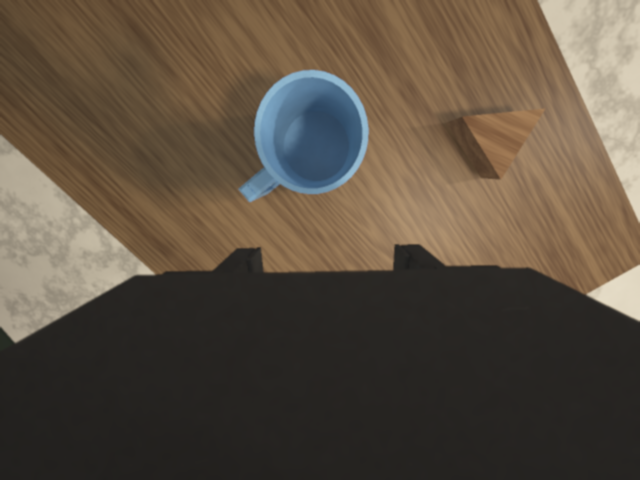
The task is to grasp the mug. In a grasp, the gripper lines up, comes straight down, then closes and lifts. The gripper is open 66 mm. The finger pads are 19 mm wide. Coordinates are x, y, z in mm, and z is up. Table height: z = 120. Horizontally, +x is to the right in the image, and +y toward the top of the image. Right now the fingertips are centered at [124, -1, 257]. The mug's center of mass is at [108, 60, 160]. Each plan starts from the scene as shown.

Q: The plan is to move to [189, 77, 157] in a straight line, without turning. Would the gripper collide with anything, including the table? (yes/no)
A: yes

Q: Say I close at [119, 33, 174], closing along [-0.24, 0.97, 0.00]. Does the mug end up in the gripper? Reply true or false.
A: true

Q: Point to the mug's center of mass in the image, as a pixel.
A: [308, 149]
